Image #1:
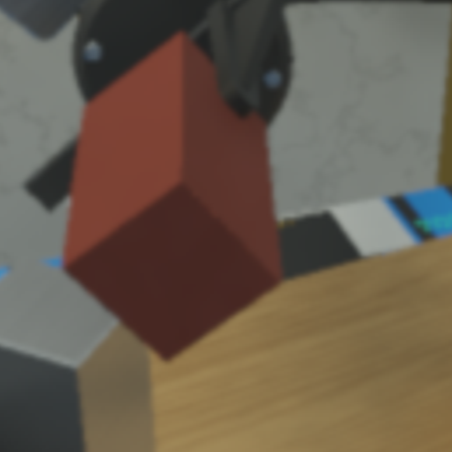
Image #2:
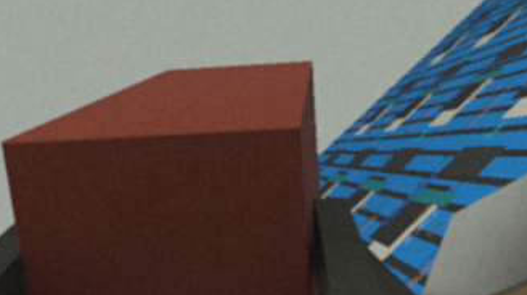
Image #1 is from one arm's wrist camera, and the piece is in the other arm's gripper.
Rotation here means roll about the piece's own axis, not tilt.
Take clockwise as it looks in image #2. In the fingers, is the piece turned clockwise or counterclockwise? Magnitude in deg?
3 degrees counterclockwise

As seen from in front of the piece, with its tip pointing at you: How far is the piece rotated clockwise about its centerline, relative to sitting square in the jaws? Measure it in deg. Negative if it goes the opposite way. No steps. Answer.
+3

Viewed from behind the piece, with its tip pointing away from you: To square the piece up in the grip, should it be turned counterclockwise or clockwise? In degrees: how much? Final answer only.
3 degrees clockwise

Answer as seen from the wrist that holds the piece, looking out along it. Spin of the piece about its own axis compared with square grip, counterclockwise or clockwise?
Counterclockwise
